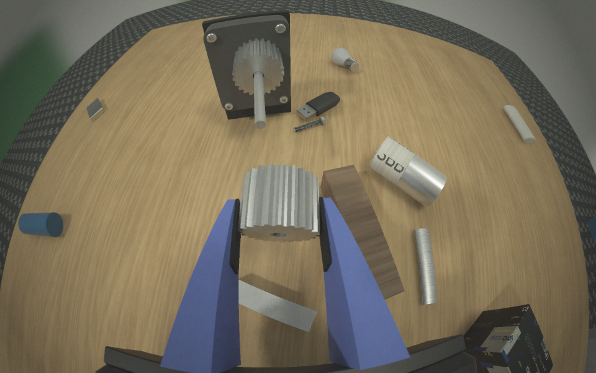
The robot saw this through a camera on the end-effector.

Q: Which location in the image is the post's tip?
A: (260, 124)

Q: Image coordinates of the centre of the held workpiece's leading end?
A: (280, 182)

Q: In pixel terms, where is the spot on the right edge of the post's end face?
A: (266, 124)

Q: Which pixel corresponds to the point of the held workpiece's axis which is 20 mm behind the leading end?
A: (278, 231)

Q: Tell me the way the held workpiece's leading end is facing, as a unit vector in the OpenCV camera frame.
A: [0.02, -0.92, 0.40]

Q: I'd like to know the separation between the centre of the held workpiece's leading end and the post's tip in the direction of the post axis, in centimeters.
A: 2.76 cm

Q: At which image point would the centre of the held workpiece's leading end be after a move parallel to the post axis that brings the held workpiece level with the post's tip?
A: (275, 131)

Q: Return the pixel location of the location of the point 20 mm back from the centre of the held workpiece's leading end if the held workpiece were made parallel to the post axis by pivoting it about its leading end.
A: (286, 230)

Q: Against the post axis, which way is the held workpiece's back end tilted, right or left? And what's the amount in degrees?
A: left, 8°

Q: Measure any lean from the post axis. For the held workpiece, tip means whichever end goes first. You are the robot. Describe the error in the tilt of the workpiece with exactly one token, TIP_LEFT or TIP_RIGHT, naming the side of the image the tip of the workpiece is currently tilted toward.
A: TIP_RIGHT

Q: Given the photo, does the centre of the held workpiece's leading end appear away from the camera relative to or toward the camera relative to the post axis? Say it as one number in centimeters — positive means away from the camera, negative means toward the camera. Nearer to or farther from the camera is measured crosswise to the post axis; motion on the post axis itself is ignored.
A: 0.52

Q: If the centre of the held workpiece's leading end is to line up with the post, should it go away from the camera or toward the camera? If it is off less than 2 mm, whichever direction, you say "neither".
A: toward

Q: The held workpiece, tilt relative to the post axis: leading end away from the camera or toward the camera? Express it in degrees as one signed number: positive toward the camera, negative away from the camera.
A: 5
